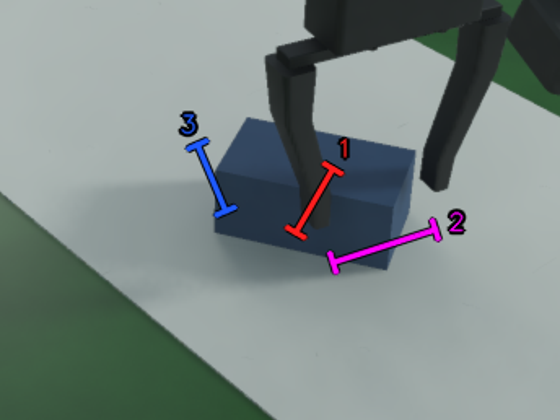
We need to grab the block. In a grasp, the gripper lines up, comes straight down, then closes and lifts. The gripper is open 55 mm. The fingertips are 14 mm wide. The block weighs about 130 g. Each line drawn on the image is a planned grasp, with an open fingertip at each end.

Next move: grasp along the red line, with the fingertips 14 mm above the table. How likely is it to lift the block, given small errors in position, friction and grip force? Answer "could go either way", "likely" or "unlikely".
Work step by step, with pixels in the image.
Open fingertips: [295, 232] and [332, 168]
Way in: clear.
The fingers overlap it by 22 mm from their tips.
Width at the pads: 47 mm
Once gripped, the pads press on it head-on.
Weight: about 130 g
Center of mass: [314, 191], 1 mm horizontally from the middle of where it's gripped
The pads can hold that.
Answer: likely
